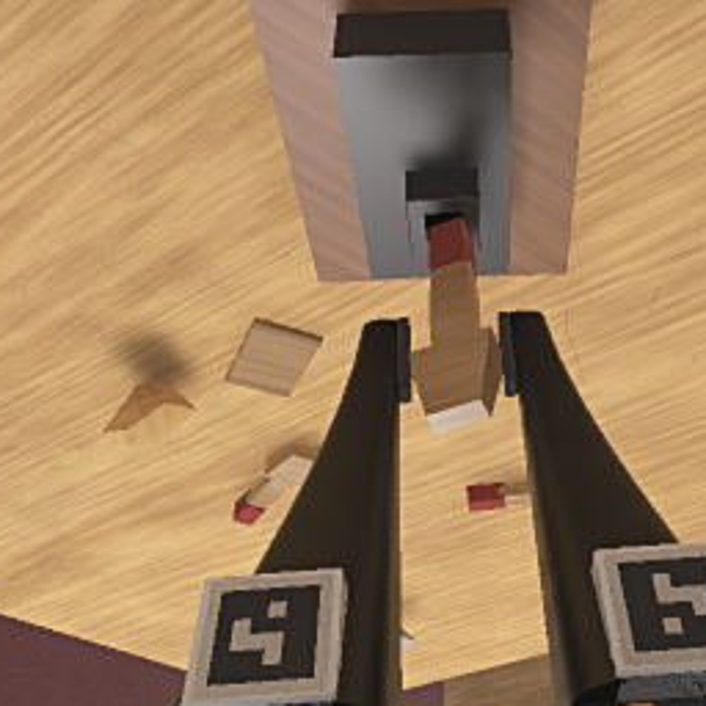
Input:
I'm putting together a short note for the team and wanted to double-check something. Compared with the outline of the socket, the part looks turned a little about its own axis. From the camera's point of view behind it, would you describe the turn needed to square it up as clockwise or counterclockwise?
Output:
Clockwise
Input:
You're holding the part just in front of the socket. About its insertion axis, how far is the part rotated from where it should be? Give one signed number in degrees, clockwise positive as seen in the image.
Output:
-20°
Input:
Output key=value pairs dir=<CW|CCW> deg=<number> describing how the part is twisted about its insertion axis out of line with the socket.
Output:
dir=CCW deg=20
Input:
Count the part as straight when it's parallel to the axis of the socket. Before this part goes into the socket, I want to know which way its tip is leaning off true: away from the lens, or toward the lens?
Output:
Away from the lens
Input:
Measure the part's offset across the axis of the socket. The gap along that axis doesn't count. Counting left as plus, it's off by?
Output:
-1.6 mm
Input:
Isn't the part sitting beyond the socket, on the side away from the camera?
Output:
Yes
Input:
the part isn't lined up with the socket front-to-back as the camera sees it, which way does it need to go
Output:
forward, toward the camera
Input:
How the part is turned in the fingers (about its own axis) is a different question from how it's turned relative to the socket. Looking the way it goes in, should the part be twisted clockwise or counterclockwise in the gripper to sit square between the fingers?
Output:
It should be twisted clockwise in the gripper.
